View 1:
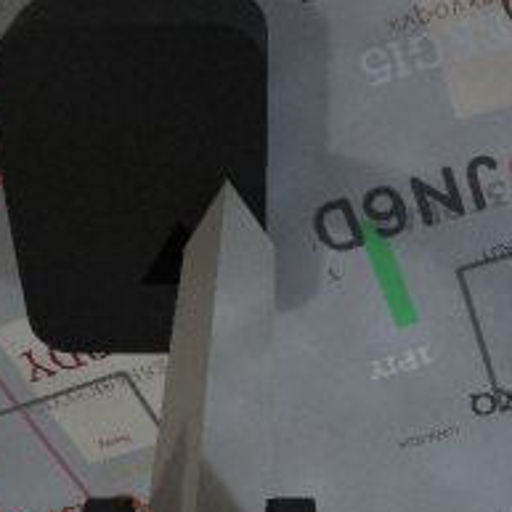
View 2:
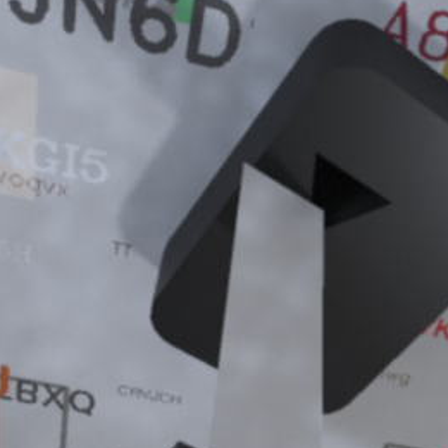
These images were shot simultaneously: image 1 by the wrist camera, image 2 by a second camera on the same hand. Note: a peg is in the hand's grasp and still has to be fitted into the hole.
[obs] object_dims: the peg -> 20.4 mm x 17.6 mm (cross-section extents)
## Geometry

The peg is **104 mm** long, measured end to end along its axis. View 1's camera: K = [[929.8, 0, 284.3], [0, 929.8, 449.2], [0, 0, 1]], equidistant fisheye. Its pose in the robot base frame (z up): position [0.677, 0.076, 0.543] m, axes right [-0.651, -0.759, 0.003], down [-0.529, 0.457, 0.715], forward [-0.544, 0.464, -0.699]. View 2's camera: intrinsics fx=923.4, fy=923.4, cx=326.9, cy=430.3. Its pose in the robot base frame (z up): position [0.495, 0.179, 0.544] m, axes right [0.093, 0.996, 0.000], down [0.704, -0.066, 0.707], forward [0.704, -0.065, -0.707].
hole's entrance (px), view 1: (182, 263)
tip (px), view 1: (229, 225)
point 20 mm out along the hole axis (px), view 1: (174, 316)
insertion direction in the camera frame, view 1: [0.00, -0.71, 0.70]
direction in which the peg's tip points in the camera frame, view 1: [0.00, -0.71, 0.70]
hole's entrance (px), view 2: (338, 198)
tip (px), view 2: (269, 206)
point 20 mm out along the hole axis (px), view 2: (339, 250)
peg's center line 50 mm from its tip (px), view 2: (257, 355)
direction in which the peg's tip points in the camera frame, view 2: [0.00, -0.71, 0.70]
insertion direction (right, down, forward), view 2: [0.00, -0.71, 0.71]
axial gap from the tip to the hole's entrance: 0.2 mm
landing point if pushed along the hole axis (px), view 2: (269, 206)
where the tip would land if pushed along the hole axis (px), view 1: (229, 224)
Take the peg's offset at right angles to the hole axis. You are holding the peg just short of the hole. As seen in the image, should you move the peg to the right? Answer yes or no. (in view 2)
Yes
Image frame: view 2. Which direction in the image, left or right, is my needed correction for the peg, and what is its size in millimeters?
Right, 15.0 mm
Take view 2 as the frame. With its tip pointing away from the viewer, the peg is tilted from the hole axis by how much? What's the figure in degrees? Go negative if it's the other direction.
0
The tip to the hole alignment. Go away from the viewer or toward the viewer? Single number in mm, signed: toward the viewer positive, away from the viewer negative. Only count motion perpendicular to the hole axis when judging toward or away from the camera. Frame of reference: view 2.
+2.7
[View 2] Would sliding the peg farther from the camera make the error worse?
Yes
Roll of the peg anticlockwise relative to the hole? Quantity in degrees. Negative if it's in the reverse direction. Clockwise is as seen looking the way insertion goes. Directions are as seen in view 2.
+1
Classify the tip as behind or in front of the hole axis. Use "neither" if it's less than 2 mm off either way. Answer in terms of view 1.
in front
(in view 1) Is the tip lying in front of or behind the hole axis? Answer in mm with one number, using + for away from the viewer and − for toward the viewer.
-11.9
